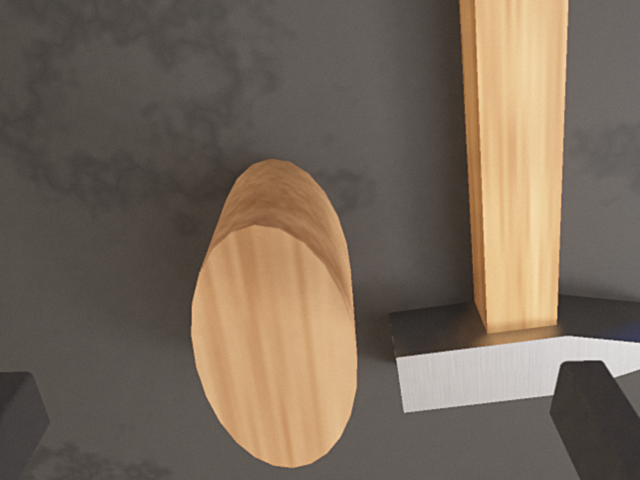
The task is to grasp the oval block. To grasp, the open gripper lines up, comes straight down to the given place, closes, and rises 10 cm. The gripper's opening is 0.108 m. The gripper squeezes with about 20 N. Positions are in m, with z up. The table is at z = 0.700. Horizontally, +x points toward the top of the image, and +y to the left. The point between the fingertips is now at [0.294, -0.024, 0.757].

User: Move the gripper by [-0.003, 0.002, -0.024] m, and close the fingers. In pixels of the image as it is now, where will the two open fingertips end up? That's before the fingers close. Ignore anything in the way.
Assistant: [80, 339] and [510, 330]

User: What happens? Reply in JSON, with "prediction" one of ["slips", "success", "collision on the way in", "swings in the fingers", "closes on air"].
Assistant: {"prediction": "success"}
